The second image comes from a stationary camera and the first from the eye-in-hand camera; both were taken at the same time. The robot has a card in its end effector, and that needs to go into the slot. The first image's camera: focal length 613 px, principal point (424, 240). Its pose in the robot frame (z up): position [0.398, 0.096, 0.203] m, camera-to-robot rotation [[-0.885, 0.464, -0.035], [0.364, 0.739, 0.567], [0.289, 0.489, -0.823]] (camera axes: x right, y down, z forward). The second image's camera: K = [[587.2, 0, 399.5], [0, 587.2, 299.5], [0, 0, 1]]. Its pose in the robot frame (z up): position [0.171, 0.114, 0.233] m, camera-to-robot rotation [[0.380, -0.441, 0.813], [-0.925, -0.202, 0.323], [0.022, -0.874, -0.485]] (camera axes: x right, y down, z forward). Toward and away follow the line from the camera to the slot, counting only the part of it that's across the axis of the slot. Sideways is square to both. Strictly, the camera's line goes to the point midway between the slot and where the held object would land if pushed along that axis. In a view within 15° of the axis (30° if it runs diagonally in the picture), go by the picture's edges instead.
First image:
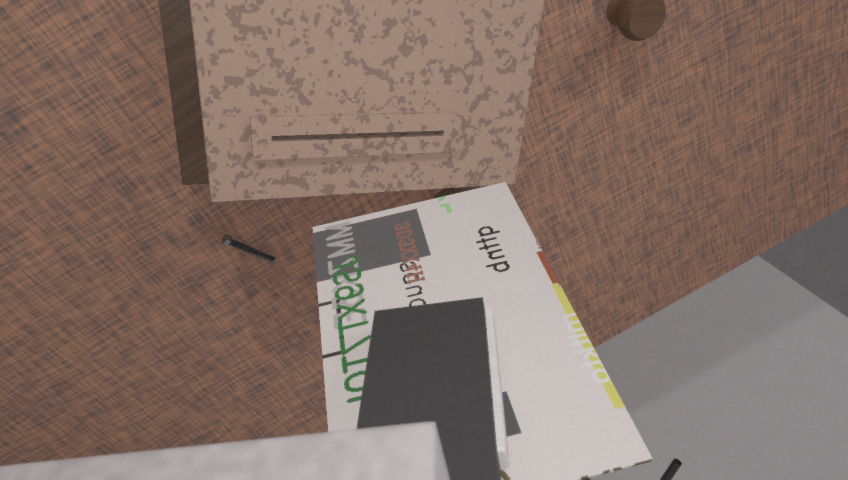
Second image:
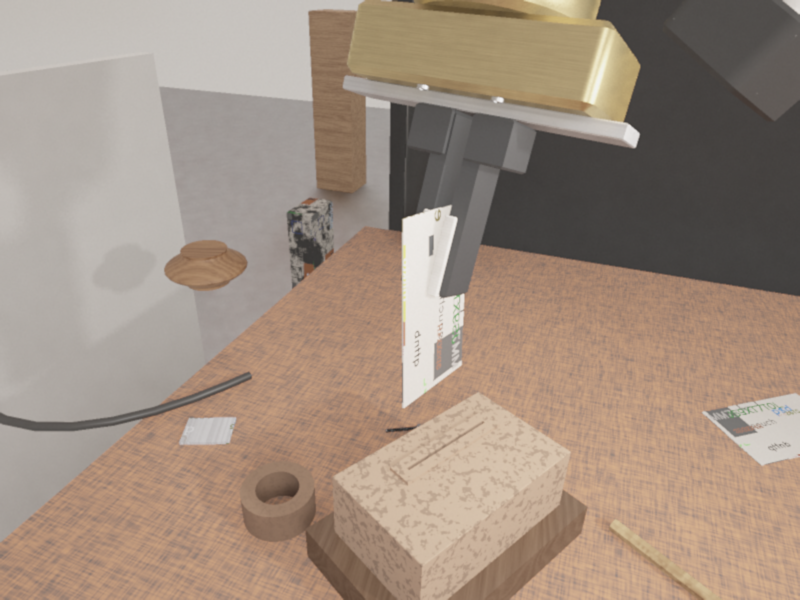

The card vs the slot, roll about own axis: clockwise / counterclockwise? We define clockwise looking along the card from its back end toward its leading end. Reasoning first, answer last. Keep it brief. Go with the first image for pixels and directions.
Across its leading end, its midline runs from (318, 226) to (500, 184)
Matched to the slot, that would run from (314, 206) to (499, 203)
So it's rolled about 15° counterclockwise
So: Counterclockwise
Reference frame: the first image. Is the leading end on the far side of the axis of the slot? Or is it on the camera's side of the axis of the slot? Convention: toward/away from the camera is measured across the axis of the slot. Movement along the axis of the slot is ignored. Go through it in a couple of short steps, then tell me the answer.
The first image: leading end at (409, 205), slot at (361, 135)
The second image: leading end at (433, 385), slot at (447, 444)
Let g be the gap along the axis, d the offset away from the first image's camera, and s the offset to the right in the first image
s ≈ 1.8 mm
In the first image it looks 22.6 mm out along the axis: 0.4 g + 0.92 d - 0.01 s = 22.6
In the second image it looks 27.0 mm out along the axis: 0.74 g + 0.13 d - 0.66 s = 27.0
Solving: g = 36.6 mm, d = 8.7 mm
So: Far side
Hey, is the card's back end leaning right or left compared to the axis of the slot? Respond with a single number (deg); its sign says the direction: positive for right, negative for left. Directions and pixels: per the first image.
-9
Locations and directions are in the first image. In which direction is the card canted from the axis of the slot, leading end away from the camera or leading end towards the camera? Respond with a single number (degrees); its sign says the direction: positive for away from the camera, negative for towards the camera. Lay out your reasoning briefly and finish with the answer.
Leading end at (409, 205)
30 mm back along its center line: (431, 277)
If it were straight, that would be at (444, 262)
The difference has a component of 7.6 px away from the camera
At about 3.38 px/mm, that's 7.6 / 3.38 = 2.2 mm
Its back end leans asin(2.2 / 30) = 4° that way, so its leading end points towards the camera
So: -4
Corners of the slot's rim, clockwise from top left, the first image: (273, 135), (442, 130), (441, 135), (273, 141)
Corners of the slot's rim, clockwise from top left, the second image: (407, 467), (481, 421), (484, 422), (409, 469)
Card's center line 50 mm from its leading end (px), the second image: (435, 287)
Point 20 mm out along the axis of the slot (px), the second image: (450, 413)
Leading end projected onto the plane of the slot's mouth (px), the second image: (430, 442)
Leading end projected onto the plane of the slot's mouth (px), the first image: (379, 154)
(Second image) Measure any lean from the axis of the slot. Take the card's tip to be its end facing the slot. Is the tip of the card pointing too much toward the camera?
Yes
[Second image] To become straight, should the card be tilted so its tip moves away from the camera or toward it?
It should be tilted so its tip moves away from the camera.
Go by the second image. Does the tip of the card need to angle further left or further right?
Further left
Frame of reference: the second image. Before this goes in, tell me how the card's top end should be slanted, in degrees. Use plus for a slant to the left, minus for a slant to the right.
-2°
